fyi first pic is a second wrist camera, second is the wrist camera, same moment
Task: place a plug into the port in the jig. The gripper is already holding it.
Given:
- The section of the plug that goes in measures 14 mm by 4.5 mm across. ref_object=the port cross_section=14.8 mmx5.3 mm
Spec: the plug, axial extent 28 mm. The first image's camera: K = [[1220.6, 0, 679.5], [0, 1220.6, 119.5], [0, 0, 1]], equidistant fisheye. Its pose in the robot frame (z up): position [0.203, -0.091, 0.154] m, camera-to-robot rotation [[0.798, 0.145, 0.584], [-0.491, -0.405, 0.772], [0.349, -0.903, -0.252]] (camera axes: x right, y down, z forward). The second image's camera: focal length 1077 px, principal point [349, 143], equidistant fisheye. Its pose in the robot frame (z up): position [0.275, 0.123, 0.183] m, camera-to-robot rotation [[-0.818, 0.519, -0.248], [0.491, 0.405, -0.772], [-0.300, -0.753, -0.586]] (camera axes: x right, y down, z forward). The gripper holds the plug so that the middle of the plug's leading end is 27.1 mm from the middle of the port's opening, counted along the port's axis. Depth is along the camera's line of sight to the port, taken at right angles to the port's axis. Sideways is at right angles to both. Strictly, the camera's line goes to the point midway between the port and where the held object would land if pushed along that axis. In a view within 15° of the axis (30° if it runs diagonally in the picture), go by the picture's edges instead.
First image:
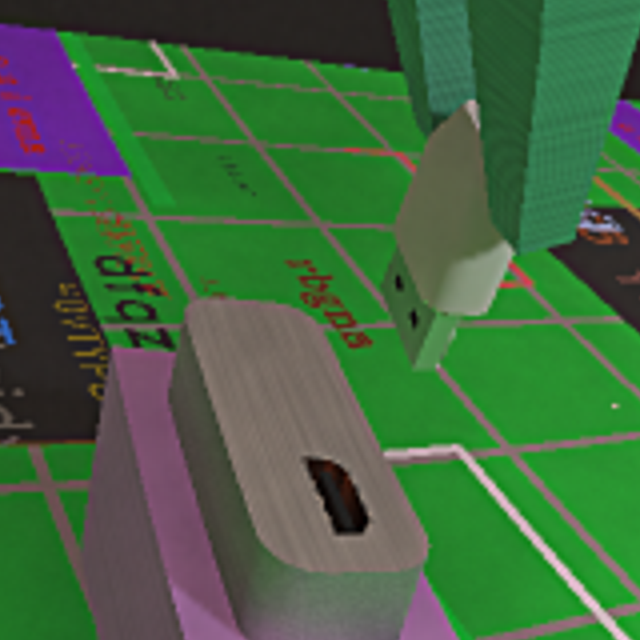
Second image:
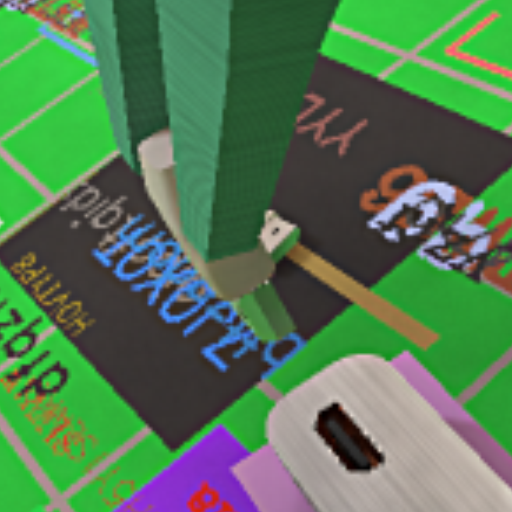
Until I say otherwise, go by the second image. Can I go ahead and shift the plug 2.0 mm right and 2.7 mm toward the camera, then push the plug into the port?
No. Tilt the plug's tail end 9 degrees toward the camera, pivoting on its tip. Then make that move, and guide it straight in.
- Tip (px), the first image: [412, 330]
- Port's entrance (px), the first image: [338, 495]
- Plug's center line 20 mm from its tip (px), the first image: [472, 190]
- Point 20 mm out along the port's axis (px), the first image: [376, 365]
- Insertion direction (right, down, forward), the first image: [-0.35, 0.90, 0.25]
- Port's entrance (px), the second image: [345, 439]
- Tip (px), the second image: [262, 317]
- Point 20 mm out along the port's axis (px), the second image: [300, 356]
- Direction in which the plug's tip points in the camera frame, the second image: [0.37, 0.80, 0.46]
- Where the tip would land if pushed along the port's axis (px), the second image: [327, 434]
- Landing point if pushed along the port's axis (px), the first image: [357, 510]
